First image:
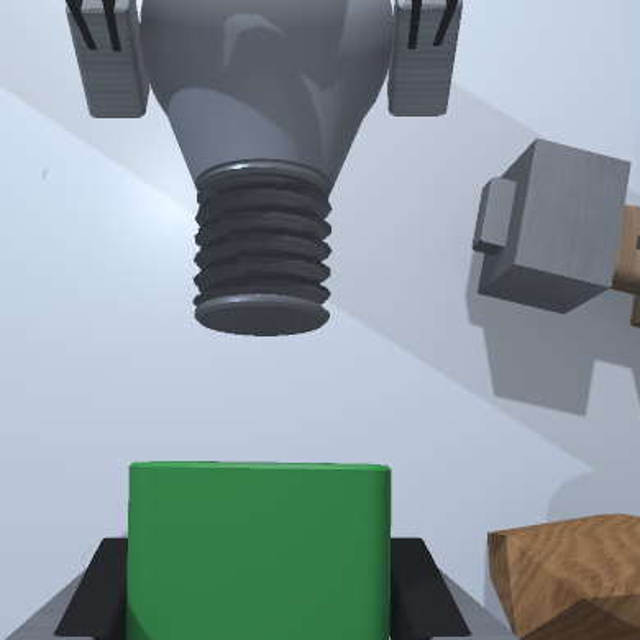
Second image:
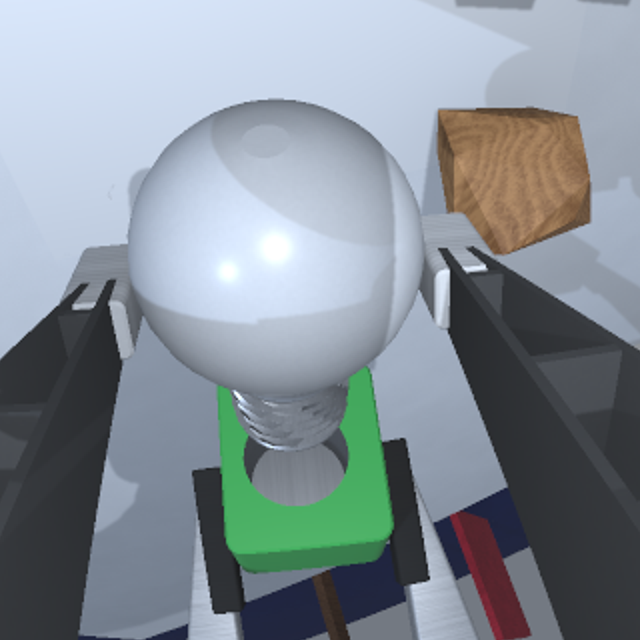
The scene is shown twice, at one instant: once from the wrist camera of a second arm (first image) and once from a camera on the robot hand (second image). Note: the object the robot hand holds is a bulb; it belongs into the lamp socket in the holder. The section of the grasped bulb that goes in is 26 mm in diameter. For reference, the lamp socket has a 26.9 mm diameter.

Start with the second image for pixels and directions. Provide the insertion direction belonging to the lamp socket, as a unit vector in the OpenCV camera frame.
[0.03, 0.56, 0.83]
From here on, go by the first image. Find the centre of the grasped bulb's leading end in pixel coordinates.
(261, 322)
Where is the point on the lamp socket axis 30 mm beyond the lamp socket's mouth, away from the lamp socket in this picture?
(259, 297)
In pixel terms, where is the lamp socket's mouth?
(257, 462)
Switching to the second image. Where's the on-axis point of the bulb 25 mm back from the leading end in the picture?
(285, 345)
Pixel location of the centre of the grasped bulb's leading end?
(291, 402)
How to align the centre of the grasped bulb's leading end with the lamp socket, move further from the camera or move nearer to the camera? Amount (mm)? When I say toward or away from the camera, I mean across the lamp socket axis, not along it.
4.4 mm nearer
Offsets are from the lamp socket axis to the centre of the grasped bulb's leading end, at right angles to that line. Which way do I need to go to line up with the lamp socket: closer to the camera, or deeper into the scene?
Closer to the camera.
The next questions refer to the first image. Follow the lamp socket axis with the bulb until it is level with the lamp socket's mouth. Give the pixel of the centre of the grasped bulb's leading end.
(259, 462)
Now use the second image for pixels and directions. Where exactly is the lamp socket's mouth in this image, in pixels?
(295, 455)
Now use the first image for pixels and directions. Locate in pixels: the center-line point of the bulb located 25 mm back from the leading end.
(263, 192)
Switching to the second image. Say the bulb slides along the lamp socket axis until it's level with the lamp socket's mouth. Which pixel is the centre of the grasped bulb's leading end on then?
(294, 439)
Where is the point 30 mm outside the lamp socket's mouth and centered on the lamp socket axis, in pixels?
(291, 414)
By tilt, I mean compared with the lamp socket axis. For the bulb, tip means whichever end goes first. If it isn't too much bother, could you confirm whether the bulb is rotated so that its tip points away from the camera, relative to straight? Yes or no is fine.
No
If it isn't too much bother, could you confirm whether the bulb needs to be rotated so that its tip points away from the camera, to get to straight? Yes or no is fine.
Yes
